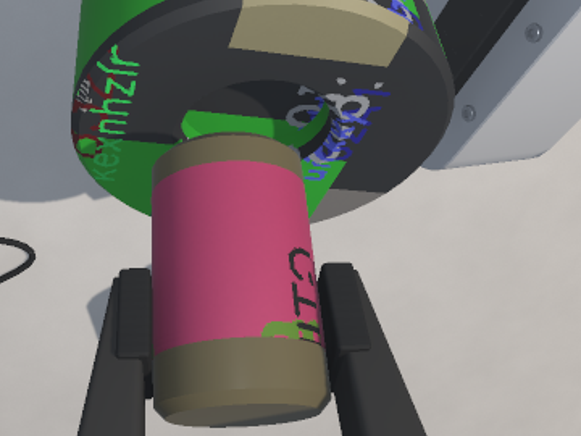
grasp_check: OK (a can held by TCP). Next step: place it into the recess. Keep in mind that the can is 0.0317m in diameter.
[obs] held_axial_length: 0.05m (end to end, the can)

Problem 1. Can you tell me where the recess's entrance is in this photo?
(256, 137)
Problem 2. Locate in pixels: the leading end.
(225, 164)
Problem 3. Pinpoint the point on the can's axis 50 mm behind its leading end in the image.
(242, 415)
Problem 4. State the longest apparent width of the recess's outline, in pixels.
153 px
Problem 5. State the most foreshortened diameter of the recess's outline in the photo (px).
92 px
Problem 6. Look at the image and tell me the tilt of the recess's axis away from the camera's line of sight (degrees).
53 deg
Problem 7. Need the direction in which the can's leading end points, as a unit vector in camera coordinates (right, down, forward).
[-0.04, -0.86, 0.50]
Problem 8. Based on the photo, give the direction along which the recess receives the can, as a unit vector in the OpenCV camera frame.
[-0.04, -0.79, 0.61]
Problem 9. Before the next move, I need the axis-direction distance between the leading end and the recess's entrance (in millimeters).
13.0 mm
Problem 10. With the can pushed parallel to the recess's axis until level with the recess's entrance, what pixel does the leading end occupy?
(221, 116)
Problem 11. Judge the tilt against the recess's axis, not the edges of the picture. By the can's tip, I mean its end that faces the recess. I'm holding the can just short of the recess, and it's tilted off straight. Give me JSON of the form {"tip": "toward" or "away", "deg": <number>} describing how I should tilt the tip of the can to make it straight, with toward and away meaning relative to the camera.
{"tip": "away", "deg": 8}
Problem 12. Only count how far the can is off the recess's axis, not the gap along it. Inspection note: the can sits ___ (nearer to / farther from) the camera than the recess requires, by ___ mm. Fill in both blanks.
Nearer to, 8.9 mm
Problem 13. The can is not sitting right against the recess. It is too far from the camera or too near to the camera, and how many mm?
Too near to the camera, by 8.9 mm.
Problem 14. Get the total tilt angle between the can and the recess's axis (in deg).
8 deg
